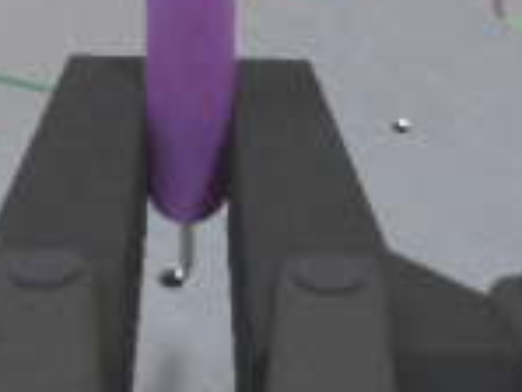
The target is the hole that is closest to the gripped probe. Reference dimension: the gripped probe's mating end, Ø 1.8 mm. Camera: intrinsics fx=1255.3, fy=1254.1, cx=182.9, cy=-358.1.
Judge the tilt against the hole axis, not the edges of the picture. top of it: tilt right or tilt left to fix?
right

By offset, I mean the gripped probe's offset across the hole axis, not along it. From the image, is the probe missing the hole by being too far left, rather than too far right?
No

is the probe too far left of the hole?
no

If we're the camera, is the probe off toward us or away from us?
toward us

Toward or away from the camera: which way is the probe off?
Toward the camera

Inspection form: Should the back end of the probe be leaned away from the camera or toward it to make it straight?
The back end should be leaned 17° away from the camera.
